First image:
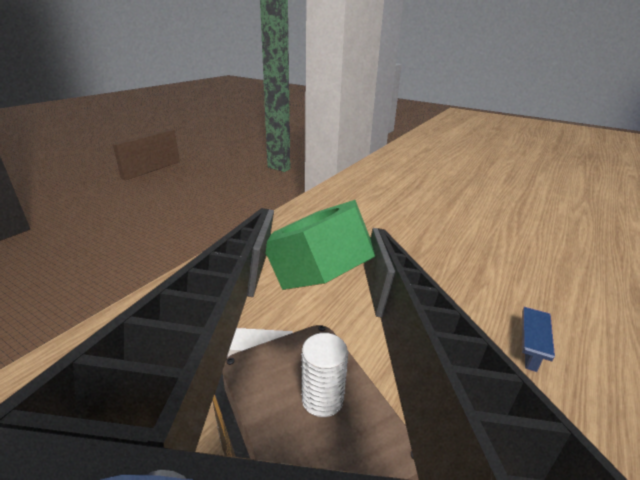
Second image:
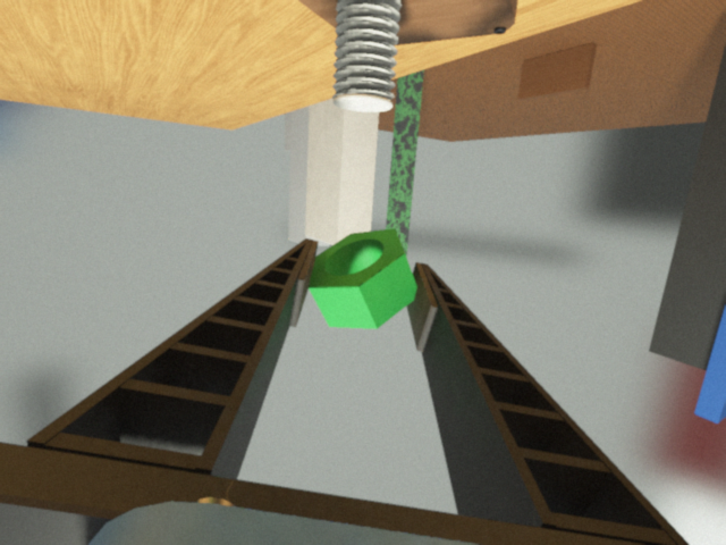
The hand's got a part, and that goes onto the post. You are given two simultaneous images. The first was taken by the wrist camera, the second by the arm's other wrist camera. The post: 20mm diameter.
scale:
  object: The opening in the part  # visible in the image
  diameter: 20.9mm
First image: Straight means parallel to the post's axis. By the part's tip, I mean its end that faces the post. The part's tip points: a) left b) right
b
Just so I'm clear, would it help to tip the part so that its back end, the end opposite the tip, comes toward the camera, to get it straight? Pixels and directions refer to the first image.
Yes
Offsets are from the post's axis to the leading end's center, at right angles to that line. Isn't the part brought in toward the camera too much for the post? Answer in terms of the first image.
Yes
